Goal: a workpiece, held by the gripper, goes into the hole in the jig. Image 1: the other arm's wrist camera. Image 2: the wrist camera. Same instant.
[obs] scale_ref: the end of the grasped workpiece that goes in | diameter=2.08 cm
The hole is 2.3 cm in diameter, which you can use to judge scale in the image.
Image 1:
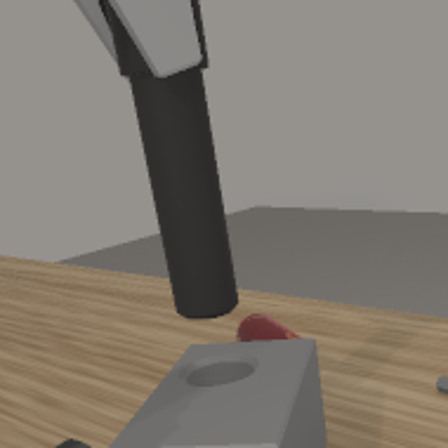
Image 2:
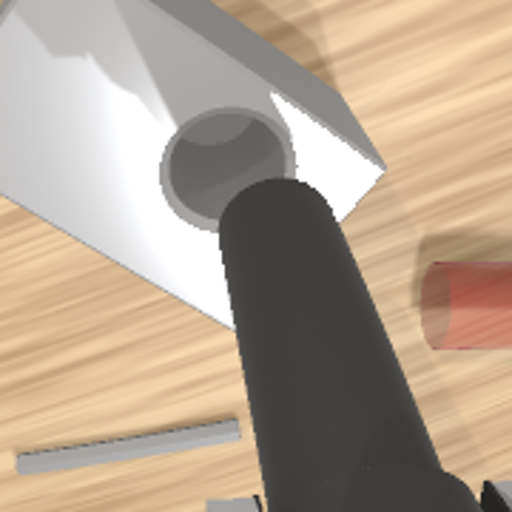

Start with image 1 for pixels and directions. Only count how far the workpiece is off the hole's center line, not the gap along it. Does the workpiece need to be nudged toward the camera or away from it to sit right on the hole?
Toward it
